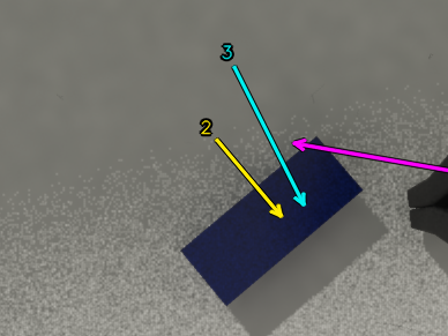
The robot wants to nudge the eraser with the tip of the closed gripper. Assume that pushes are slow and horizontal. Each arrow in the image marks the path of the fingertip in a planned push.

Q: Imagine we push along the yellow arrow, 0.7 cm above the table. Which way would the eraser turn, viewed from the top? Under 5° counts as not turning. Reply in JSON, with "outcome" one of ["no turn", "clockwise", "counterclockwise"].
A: {"outcome": "clockwise"}
